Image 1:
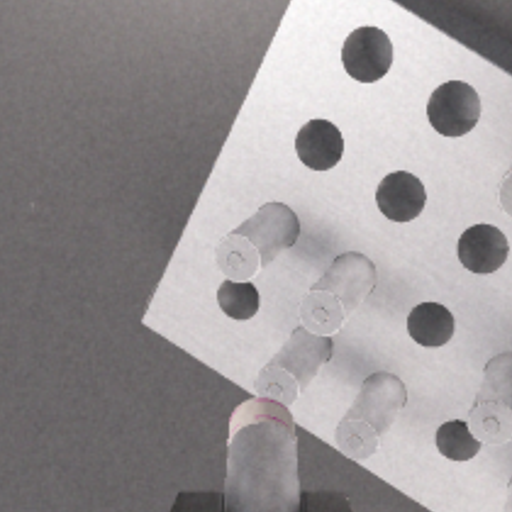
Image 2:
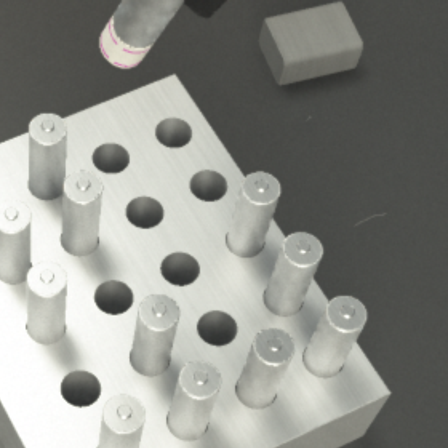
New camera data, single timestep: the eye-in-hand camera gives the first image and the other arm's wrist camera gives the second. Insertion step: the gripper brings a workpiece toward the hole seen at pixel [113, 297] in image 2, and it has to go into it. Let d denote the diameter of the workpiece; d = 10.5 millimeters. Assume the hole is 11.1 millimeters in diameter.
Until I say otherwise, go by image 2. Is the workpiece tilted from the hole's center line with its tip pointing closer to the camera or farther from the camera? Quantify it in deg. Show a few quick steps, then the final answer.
Tip at x=121, y=46
10 mm back along its center line: x=137, y=22
If it were straight, that would be at x=125, y=13
The difference has a component of 6.2 px closer to the camera
At about 3.66 px/mm, that's 6.2 / 3.66 = 1.7 mm
Its back end leans asin(1.7 / 10) = 10° that way, so its tip points farther from the camera
Final answer: 10° farther

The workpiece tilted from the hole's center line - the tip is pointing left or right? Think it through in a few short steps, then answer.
Tip at x=121, y=46
10 mm back along its center line: x=137, y=22
If it were straight, that would be at x=125, y=13
The difference has a component of 13.7 px right
At about 4.74 px/mm, that's 13.7 / 4.74 = 2.9 mm
Its back end leans asin(2.9 / 10) = 17° that way, so its tip points left
Final answer: left

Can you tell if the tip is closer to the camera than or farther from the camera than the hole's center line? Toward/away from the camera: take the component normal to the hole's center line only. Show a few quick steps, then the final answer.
Image 2: tip at x=121, y=46, hole at x=113, y=297
Image 1: tip at x=262, y=425, hole at x=430, y=325
Let g be the gap along the axis, d the offset away from image 2's camera, and s the offset to the right in image 2
s ≈ -5.0 mm
In image 2 it looks 54.4 mm out along the axis: 0.51 g + 0.86 d + 0.01 s = 54.4
In image 1 it looks 26.4 mm out along the axis: 0.39 g - 0.56 d - 0.73 s = 26.4
Solving: g = 80.6 mm, d = 15.5 mm
Final answer: farther

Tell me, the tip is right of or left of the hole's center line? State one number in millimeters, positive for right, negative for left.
-5.0

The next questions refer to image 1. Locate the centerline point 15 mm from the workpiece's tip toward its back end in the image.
x=262, y=472

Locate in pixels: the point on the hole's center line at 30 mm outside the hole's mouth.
x=401, y=376

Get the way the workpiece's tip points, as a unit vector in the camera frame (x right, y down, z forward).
[0.01, -0.50, 0.86]

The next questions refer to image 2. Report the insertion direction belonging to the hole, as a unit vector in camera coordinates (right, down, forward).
[0.00, 0.40, 0.92]

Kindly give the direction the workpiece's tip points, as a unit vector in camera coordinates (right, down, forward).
[-0.26, 0.19, 0.95]

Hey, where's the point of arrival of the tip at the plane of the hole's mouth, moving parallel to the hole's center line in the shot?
x=101, y=247

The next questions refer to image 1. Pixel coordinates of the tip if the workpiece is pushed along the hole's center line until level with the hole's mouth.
x=381, y=271
